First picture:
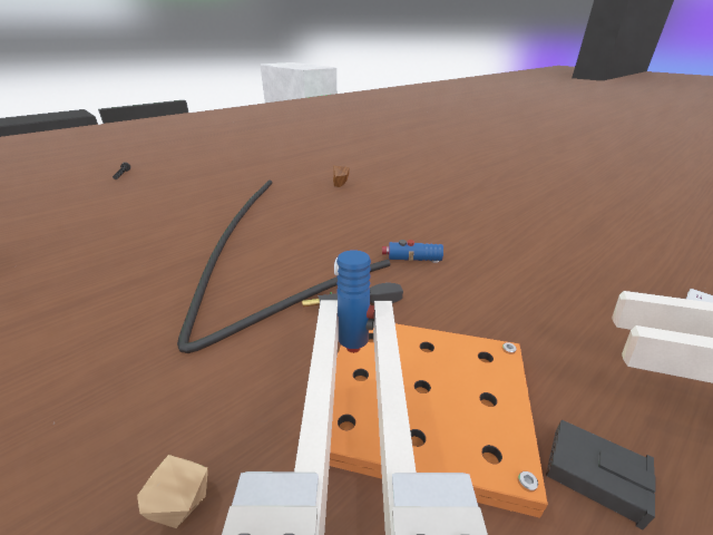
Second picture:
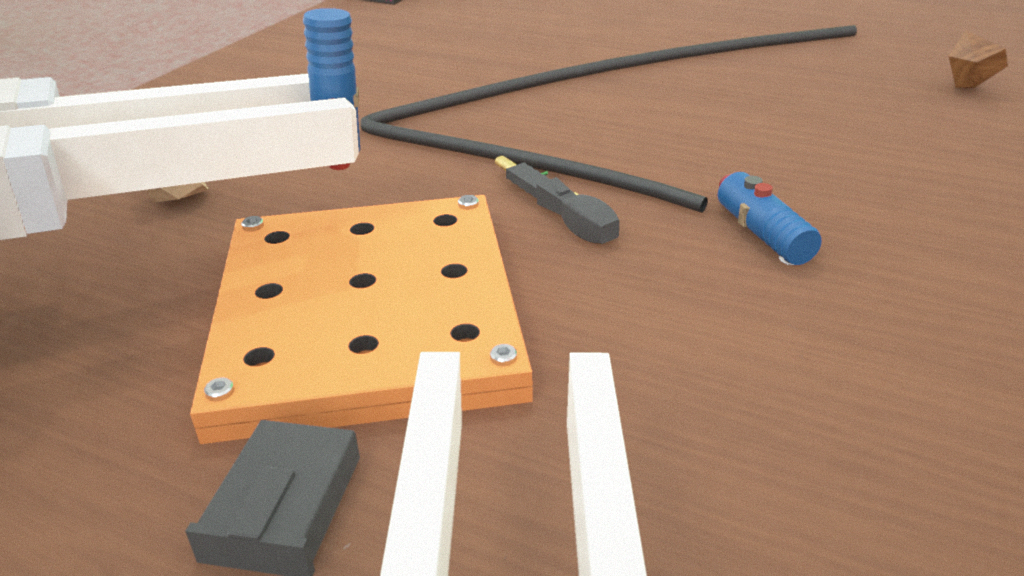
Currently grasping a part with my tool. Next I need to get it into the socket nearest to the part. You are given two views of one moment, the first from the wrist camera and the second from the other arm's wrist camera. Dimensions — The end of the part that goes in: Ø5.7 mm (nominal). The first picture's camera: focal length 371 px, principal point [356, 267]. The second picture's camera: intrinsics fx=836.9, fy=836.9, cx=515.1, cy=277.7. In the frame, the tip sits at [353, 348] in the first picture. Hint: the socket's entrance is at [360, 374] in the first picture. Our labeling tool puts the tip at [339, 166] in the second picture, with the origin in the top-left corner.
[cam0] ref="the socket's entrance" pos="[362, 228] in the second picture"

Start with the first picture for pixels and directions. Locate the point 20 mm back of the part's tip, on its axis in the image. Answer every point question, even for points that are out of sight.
[353, 306]
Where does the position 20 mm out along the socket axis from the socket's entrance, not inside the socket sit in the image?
[361, 340]
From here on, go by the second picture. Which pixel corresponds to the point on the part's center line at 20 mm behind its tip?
[333, 95]
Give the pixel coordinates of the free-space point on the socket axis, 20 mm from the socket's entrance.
[352, 164]
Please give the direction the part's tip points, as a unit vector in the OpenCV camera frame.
[-0.04, 0.84, 0.54]
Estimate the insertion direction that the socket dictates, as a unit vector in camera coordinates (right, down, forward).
[0.03, 0.83, 0.56]
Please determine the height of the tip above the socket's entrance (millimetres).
18.9
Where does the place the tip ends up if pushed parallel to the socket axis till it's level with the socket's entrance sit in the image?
[348, 226]
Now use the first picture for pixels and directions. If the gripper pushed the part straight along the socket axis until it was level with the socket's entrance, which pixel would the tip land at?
[353, 380]
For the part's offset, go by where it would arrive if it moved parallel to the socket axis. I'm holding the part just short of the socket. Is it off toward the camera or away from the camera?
It's off toward the camera.
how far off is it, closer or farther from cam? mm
closer, 3.1 mm
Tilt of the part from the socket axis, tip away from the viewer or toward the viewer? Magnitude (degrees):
4° toward
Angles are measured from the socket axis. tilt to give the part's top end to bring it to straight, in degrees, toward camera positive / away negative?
+4°
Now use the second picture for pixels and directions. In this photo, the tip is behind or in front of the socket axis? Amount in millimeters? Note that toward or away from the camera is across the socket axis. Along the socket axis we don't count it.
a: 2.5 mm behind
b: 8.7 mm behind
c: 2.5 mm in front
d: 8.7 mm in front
a
